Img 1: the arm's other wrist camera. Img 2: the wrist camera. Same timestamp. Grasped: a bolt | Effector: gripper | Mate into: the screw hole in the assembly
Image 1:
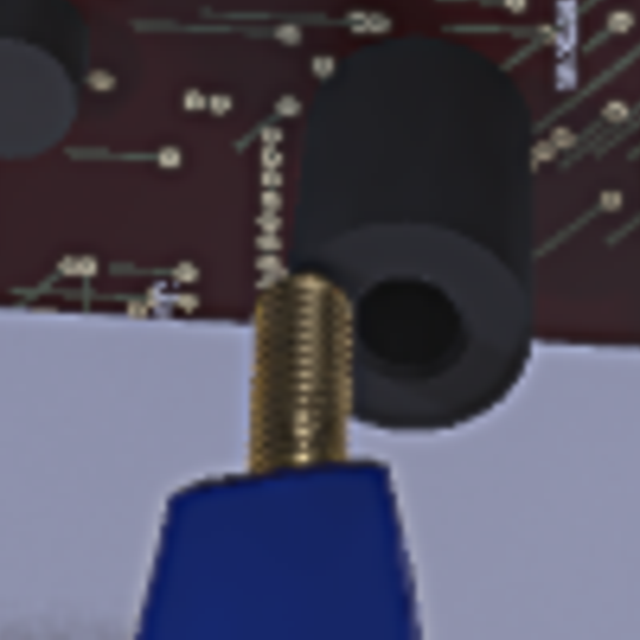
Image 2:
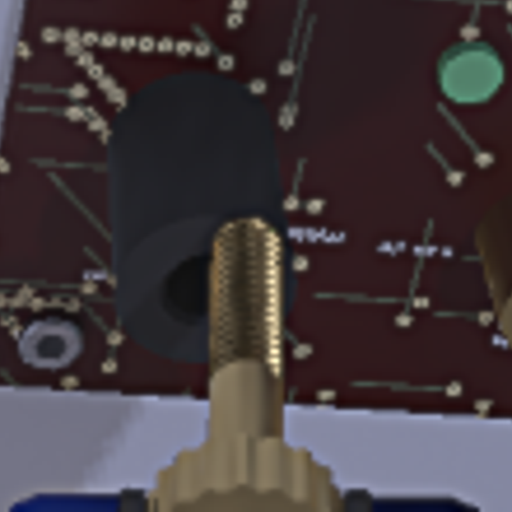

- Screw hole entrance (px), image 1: (406,328)
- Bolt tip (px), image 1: (301,307)
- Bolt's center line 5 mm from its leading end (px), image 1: (299,407)
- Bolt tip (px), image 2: (248,244)
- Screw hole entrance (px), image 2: (205,290)
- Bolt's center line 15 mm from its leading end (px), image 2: (245,480)
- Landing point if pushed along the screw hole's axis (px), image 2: (246,231)
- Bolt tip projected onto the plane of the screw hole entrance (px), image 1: (303,291)
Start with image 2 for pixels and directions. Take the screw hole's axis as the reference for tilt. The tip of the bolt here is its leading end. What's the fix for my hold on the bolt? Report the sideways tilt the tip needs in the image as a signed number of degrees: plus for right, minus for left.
-6°
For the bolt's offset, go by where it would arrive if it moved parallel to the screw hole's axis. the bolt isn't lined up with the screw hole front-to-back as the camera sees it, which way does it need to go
back, away from the camera
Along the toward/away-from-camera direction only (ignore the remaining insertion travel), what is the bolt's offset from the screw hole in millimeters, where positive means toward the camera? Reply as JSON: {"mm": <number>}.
{"mm": 3.7}
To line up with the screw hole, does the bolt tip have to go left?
Yes
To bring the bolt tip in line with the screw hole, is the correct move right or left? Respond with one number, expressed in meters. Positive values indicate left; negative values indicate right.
0.0027
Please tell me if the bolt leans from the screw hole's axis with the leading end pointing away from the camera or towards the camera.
Towards
